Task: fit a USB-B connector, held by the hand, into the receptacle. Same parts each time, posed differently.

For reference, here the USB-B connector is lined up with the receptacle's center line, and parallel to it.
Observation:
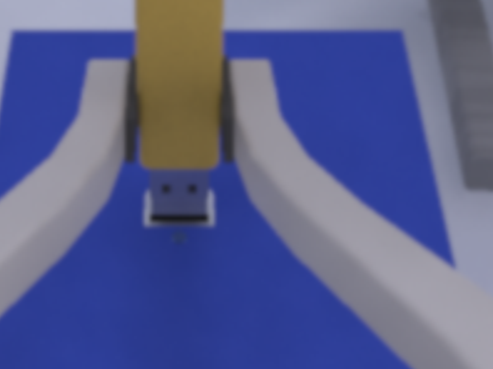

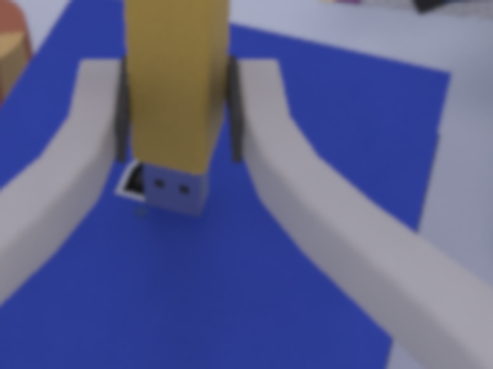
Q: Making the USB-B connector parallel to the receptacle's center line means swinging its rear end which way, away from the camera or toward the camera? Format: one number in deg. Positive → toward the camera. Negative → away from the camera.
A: -2.4

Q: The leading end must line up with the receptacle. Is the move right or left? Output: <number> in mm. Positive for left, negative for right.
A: 3.2

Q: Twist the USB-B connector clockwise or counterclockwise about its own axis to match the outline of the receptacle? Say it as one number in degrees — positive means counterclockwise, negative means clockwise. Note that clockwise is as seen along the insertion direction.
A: -2.7

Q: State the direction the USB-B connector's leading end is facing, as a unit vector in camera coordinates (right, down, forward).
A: [0.00, 0.71, 0.70]

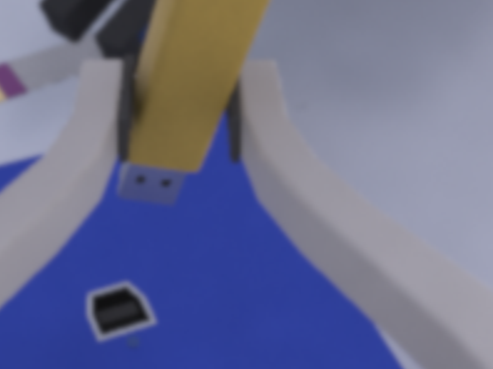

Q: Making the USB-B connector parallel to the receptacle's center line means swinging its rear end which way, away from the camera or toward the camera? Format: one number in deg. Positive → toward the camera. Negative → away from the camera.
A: -10.6

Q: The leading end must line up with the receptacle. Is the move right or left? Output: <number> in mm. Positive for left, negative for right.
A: 2.9

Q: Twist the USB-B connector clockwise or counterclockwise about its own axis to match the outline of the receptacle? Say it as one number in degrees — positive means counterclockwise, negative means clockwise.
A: 23.2

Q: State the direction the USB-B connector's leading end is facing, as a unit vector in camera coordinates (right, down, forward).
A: [-0.21, 0.63, 0.75]

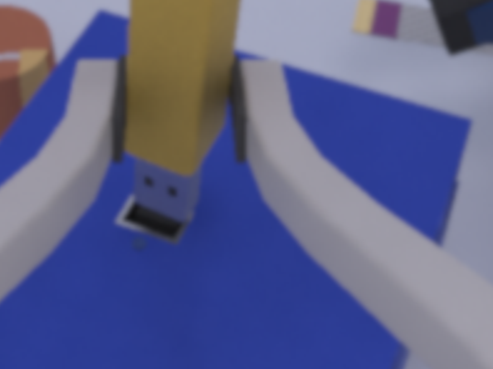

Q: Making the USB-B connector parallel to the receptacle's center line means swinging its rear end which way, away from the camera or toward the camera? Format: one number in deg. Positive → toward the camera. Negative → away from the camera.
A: -0.3

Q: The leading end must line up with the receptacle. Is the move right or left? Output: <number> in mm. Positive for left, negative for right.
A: 1.6

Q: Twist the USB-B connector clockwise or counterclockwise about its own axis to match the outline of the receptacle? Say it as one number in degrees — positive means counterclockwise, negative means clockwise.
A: 2.0

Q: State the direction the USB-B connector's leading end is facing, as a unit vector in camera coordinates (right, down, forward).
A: [-0.06, 0.74, 0.67]

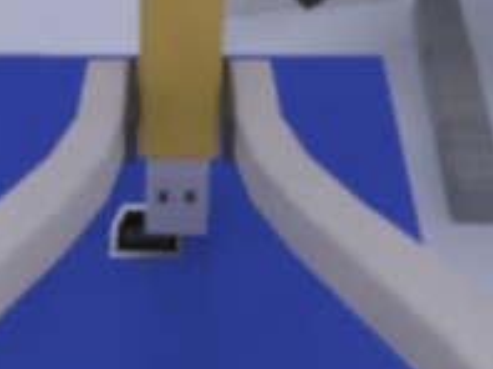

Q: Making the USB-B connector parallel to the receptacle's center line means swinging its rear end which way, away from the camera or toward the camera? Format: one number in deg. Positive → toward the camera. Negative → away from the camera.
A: 20.4

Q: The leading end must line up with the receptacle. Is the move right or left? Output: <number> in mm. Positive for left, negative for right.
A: 3.9

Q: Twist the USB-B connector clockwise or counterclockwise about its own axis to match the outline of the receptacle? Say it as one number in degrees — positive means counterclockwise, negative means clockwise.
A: 0.0

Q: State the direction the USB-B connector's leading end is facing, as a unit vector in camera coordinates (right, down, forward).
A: [-0.02, 0.94, 0.34]

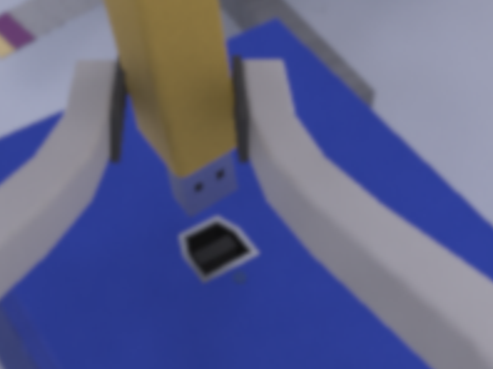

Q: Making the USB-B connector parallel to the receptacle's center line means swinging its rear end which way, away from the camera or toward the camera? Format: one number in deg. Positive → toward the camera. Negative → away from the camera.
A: -4.7

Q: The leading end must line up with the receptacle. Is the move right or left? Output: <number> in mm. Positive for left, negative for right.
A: -2.3

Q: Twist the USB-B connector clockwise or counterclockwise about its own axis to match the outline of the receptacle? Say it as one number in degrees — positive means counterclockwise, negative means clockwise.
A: 0.7

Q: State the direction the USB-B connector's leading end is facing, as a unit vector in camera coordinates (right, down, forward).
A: [0.14, 0.68, 0.72]

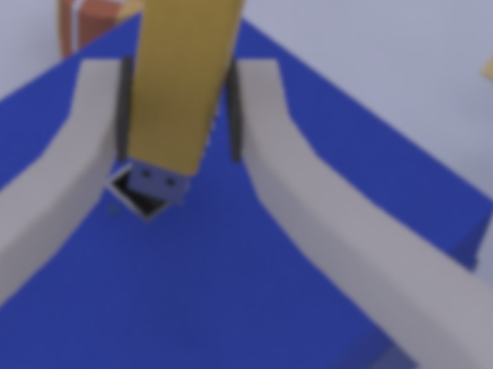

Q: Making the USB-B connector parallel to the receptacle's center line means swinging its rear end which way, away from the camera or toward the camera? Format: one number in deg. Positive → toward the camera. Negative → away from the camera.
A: -7.5

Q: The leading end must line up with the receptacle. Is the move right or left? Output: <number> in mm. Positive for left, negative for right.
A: 2.2

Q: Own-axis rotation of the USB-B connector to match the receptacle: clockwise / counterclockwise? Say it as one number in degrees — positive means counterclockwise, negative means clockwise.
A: -29.9

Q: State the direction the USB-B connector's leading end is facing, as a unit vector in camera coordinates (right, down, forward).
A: [-0.11, 0.60, 0.79]

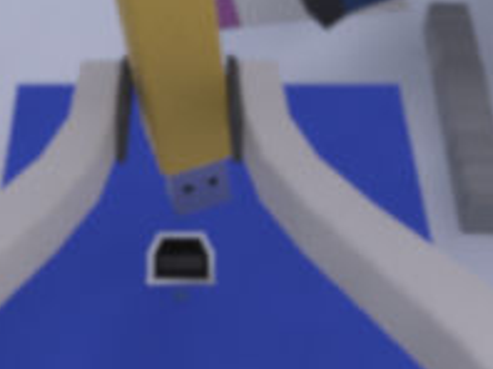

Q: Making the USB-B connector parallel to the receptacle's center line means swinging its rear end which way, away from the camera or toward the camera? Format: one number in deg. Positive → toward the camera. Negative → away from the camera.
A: -2.7

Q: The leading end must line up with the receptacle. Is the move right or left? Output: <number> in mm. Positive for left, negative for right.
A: 2.2

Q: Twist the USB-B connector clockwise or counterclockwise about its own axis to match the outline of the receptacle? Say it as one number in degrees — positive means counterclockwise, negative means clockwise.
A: -16.4

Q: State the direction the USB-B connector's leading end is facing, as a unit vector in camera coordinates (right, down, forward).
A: [0.12, 0.70, 0.70]
